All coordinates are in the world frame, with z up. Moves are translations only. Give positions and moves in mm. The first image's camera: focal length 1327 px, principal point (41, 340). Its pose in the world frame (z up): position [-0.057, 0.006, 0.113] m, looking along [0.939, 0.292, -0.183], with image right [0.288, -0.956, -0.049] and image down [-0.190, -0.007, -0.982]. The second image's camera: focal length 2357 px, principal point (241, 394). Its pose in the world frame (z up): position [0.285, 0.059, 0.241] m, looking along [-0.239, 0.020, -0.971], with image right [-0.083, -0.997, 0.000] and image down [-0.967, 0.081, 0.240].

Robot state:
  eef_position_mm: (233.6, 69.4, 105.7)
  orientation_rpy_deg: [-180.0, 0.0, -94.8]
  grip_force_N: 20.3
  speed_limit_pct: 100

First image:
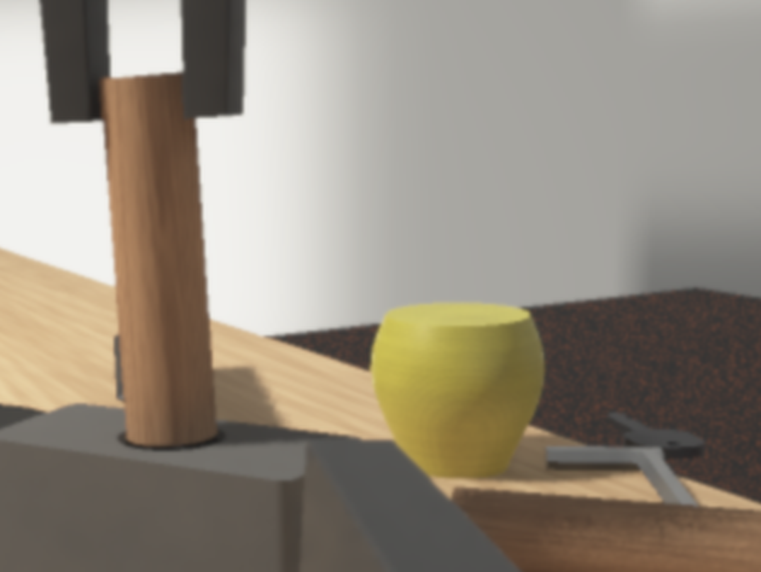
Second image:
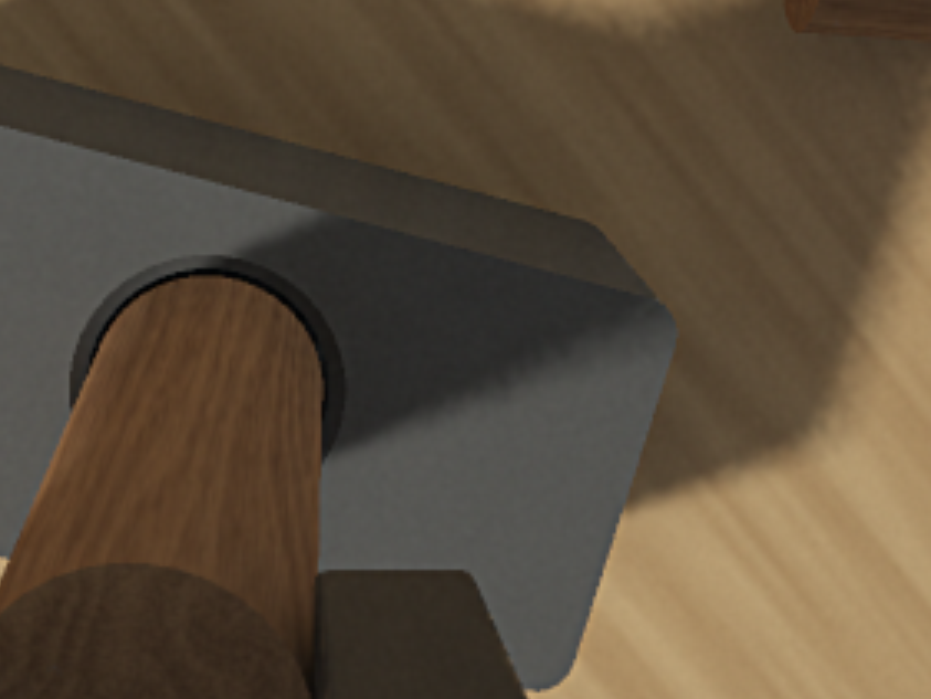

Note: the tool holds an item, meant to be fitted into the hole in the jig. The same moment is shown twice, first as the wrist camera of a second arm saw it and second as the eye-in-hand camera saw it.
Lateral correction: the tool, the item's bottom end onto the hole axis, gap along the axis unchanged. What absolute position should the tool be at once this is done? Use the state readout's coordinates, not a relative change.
(233.2, 69.5, 105.7)
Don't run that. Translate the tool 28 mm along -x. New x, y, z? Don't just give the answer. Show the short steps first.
Now at (233.6, 69.4, 105.7)
Move by (-28.0, 0.0, 0.0)
x: 233.6 - 28.0 = 205.6
y: 69.4 + 0.0 = 69.4
z: 105.7 + 0.0 = 105.7
=> (205.6, 69.4, 105.7)
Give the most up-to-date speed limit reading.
100%
